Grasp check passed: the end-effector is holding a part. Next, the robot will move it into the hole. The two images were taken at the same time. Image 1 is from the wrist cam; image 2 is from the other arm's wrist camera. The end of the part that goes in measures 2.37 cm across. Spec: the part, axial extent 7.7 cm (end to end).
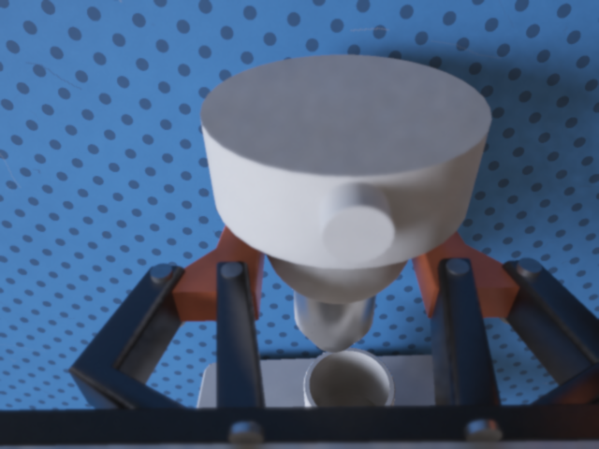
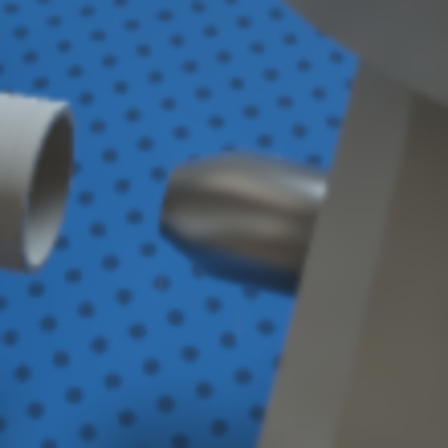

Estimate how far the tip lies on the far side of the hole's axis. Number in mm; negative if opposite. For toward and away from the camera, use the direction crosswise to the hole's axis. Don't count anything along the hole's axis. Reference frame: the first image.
+4.5
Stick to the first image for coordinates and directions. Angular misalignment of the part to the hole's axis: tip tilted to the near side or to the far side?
Far side
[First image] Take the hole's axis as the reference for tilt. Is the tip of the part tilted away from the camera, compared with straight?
Yes
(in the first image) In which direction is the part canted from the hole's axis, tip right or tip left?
Left
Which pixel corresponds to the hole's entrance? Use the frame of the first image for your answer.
[349, 384]
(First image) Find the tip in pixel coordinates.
[333, 334]
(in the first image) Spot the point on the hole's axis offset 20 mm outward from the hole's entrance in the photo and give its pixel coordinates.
[349, 345]
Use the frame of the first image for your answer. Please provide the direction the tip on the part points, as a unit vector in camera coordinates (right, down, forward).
[0.02, 0.78, 0.63]
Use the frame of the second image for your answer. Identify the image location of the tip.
[169, 200]
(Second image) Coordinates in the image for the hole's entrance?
[50, 189]
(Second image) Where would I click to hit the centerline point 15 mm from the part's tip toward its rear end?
[253, 219]
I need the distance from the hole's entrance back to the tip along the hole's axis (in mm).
19.5
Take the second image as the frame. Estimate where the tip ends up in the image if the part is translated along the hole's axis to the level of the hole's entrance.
[61, 179]
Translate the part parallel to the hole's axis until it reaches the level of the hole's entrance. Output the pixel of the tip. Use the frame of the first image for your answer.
[333, 371]
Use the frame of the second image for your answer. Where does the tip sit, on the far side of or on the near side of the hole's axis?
Far side
